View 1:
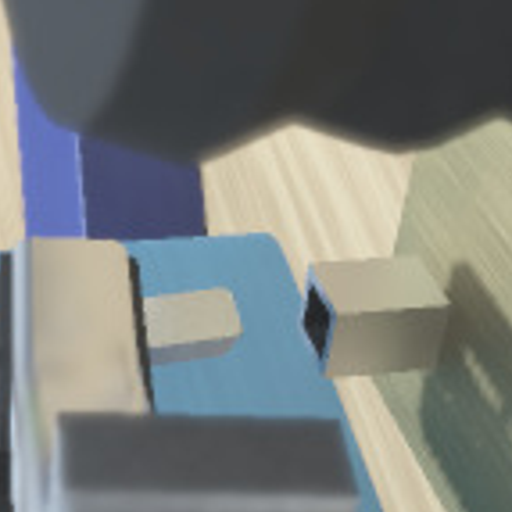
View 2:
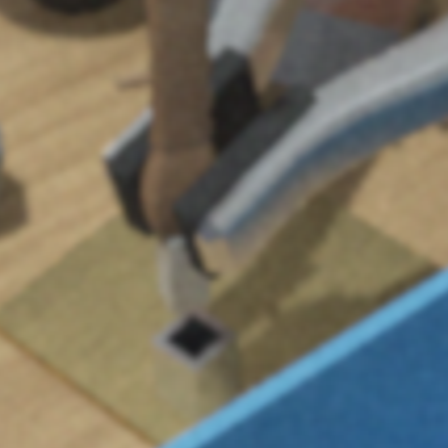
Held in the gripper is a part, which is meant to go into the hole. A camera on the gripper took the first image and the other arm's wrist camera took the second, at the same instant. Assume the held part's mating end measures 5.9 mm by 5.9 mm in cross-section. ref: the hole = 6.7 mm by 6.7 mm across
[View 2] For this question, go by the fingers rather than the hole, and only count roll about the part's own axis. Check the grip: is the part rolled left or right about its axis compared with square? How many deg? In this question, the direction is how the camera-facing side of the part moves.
Can't tell exactly from this view: probably between 48.0° left and 15.0° left. I'd look again from closer, or from another side.

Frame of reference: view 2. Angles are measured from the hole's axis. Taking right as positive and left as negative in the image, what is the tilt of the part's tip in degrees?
-3.8°

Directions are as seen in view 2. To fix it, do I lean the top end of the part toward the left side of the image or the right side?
Left side

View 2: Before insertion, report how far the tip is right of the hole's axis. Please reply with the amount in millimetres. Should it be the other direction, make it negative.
-1

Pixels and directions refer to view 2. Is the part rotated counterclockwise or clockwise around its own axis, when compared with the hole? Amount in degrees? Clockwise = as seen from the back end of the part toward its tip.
Can't tell exactly from this view: somewhere between 38.0° clockwise and 5.0° clockwise. I'd look again from closer, or from another side.

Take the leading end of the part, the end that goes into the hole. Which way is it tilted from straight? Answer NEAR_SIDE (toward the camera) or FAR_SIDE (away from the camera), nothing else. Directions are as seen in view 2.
NEAR_SIDE

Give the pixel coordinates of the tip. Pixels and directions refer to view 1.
(230, 320)

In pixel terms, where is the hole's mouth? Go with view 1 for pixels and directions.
(316, 320)

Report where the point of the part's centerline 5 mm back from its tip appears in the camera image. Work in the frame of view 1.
(190, 326)

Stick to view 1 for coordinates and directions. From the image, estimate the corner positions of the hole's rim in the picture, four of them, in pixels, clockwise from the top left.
(310, 279), (331, 316), (321, 362), (302, 325)

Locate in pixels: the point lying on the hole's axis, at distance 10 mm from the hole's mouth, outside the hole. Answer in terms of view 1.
(233, 327)

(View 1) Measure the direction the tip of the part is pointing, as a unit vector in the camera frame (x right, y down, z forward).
[0.94, -0.09, 0.32]

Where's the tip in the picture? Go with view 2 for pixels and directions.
(183, 300)

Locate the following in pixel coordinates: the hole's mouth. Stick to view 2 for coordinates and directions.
(194, 337)

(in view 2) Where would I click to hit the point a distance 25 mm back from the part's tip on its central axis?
(181, 172)

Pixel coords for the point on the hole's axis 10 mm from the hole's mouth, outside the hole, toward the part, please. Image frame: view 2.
(189, 294)

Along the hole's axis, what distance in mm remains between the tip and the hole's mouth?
10 mm

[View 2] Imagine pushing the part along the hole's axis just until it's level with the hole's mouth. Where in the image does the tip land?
(188, 342)

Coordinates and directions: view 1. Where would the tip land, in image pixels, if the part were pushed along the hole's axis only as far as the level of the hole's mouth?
(312, 313)
